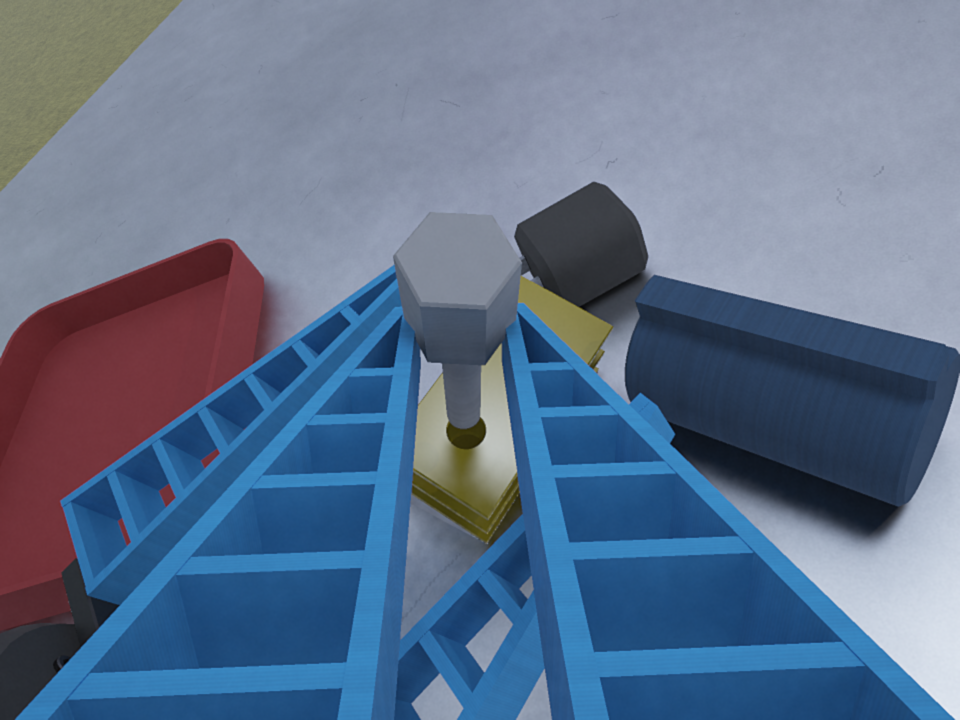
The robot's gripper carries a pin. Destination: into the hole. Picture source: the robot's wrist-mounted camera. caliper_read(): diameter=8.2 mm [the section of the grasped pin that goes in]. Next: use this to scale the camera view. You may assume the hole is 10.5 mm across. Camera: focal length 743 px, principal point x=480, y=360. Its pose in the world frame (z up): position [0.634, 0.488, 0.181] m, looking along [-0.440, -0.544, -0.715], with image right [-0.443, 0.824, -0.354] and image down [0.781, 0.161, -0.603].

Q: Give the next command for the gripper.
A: It's lined up and straight, so push it straight in.
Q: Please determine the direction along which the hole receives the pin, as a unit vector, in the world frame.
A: [-0.06, -0.42, -0.90]
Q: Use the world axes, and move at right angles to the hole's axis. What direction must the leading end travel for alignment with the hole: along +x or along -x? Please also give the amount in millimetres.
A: -x, 0.4 mm
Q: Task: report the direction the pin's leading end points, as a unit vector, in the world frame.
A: [-0.06, -0.42, -0.90]
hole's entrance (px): x=466, y=430
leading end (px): x=463, y=412
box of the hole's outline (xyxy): [445, 411, 486, 449]
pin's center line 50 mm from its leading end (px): x=459, y=310
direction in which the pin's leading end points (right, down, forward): [0.00, 0.43, 0.90]
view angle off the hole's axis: 20.3 deg
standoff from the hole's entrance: 12.7 mm
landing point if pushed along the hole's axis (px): x=464, y=430
